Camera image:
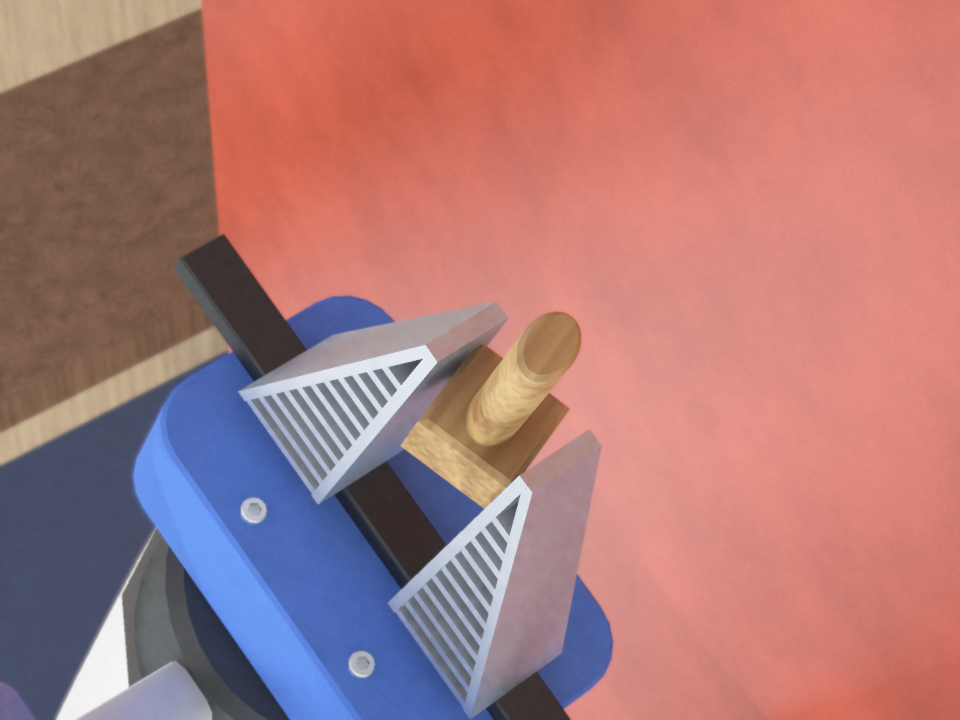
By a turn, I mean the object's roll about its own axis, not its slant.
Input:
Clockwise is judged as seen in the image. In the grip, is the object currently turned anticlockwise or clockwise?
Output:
anticlockwise

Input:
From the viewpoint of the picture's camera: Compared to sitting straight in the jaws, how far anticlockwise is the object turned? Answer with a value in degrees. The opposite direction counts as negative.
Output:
18
